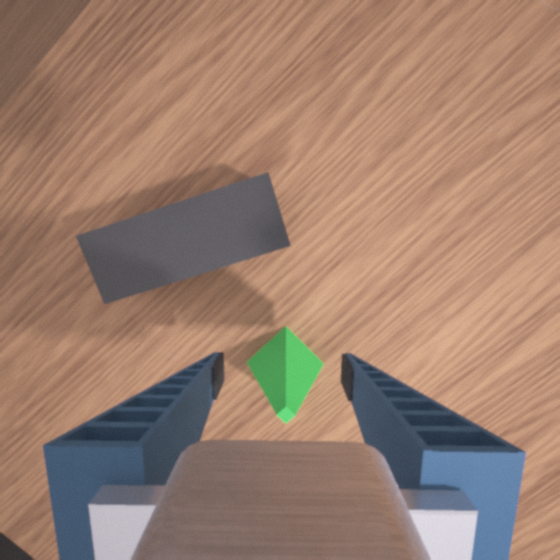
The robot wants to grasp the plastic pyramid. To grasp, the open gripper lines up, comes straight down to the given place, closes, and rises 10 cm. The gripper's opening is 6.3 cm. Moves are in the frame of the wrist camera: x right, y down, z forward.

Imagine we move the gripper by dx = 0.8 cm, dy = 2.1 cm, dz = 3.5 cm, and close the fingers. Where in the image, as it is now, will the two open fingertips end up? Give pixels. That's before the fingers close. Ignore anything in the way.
[246, 381] and [341, 383]

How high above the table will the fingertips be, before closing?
3.6 cm

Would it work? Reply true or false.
true
